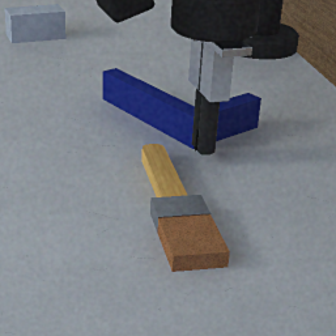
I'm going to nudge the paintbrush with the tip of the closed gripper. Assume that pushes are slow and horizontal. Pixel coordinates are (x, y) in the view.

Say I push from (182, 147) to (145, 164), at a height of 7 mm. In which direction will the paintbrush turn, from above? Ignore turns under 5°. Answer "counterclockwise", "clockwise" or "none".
counterclockwise
